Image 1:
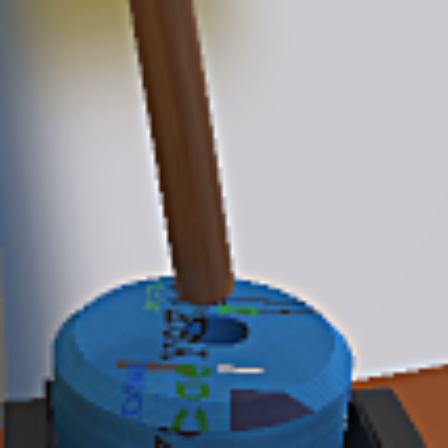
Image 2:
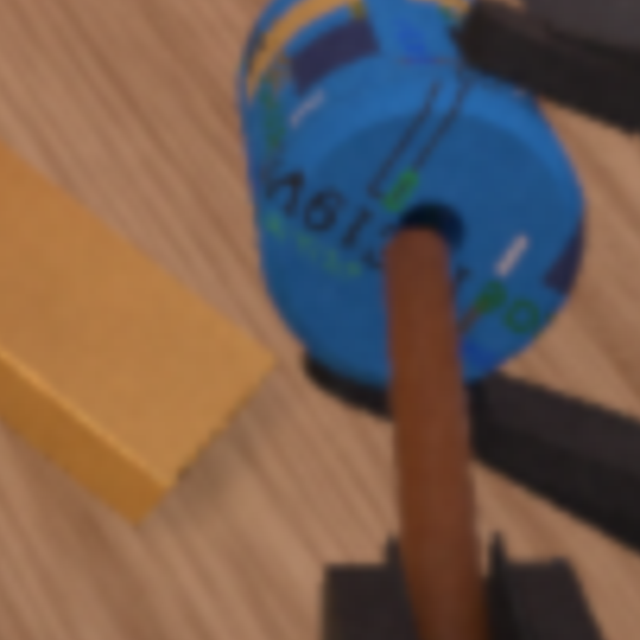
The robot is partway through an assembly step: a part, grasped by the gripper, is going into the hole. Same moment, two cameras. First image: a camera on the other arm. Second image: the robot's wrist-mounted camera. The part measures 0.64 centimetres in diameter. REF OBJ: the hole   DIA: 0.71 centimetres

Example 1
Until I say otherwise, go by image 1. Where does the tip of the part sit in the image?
(206, 296)

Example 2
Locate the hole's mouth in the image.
(216, 330)

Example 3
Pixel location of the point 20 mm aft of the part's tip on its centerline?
(181, 125)

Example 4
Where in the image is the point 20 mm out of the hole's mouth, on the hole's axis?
(229, 157)

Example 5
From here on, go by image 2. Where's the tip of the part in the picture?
(414, 253)

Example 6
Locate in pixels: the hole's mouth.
(429, 234)

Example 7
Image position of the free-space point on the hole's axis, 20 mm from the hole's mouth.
(459, 323)

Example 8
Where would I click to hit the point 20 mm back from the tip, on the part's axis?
(426, 381)

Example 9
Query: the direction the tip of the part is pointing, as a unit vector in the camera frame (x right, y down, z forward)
[0.04, -0.45, 0.89]

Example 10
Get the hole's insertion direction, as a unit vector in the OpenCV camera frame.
[-0.03, -0.28, 0.96]

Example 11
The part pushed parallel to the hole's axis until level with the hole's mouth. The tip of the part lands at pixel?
(410, 239)

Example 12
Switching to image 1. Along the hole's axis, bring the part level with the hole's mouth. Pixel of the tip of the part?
(204, 324)

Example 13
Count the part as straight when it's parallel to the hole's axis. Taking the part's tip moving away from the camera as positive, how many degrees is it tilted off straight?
3°

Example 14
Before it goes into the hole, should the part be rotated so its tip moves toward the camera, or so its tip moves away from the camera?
It should be rotated so its tip moves toward the camera.

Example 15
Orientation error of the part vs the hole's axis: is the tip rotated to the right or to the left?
right

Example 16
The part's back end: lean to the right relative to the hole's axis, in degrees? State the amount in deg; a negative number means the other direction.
-11

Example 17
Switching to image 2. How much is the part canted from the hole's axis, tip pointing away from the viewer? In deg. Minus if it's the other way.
-8

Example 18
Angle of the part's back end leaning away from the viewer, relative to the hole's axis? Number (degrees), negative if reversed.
8
